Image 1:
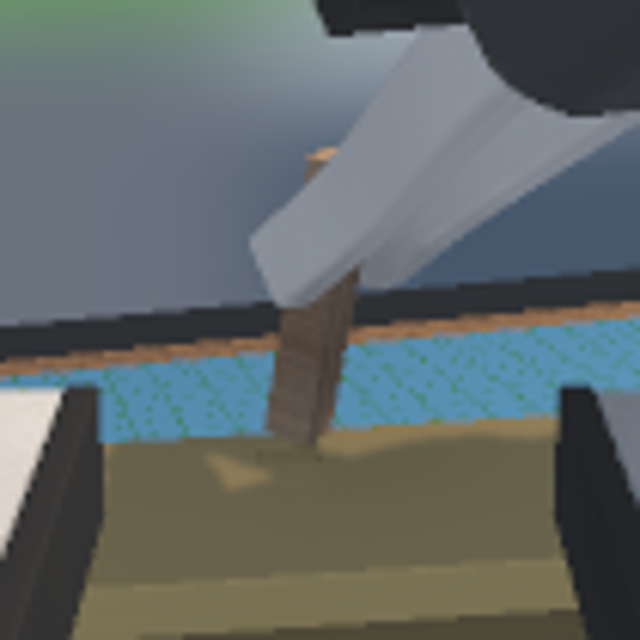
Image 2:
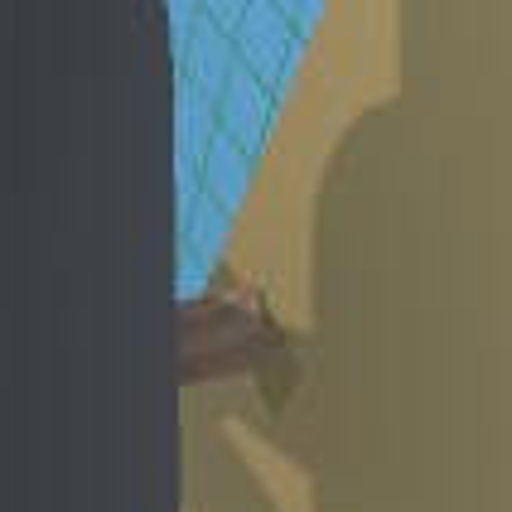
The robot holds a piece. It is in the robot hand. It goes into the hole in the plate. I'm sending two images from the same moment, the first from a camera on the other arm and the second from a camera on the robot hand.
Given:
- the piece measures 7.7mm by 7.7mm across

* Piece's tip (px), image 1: (297, 431)
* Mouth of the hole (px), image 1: (289, 453)
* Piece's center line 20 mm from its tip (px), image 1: (318, 309)
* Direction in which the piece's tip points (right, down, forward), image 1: [-0.16, 0.90, 0.41]
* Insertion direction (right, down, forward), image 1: [0.05, 0.96, 0.26]
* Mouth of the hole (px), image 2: (267, 362)
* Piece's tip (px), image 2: (235, 330)
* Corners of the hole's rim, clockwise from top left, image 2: (262, 300), (299, 371), (272, 424), (237, 354)
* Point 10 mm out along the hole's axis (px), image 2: (175, 380)
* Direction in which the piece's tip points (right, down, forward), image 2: [0.68, -0.13, 0.72]
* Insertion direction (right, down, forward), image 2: [0.84, -0.14, 0.52]
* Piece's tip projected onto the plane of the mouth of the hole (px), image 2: (258, 326)
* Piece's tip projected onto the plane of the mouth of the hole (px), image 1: (298, 447)
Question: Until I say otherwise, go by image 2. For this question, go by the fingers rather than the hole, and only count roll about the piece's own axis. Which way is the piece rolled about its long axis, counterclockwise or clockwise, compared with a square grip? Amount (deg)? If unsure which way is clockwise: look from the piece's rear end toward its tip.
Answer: Hard to tell from this view: somewhere between 4.0° clockwise and 25.0° counterclockwise. I'd look again from closer, or from another side.
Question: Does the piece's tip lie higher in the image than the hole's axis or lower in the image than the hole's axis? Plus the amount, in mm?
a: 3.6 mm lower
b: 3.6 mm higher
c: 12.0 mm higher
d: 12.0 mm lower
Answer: b
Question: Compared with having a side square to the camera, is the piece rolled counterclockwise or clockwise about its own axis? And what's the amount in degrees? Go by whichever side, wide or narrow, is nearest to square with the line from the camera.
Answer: Unclear from this view: somewhere between 10.0° clockwise and 19.0° counterclockwise. A closer look or another angle would help.
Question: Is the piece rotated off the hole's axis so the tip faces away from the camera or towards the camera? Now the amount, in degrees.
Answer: Away, 14.9°
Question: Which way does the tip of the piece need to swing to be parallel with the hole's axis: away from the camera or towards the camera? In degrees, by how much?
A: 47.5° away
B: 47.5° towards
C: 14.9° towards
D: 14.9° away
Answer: C
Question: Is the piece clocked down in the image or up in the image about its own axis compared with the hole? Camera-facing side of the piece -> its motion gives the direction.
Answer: Down
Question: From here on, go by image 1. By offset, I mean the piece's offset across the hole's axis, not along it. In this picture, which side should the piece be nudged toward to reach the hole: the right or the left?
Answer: It should be nudged toward the left.
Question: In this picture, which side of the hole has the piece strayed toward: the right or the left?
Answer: It has strayed toward the right.
